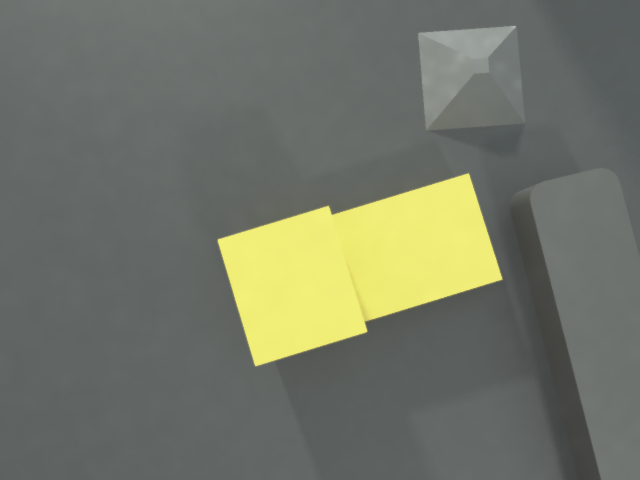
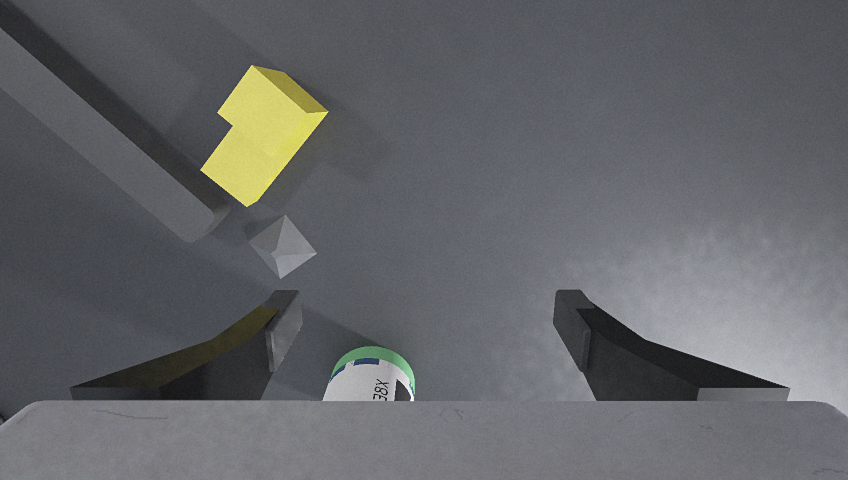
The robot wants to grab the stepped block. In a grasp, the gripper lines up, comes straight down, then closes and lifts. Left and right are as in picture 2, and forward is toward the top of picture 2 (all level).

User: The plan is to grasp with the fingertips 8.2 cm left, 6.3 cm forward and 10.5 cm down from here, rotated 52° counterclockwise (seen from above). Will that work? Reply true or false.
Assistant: true
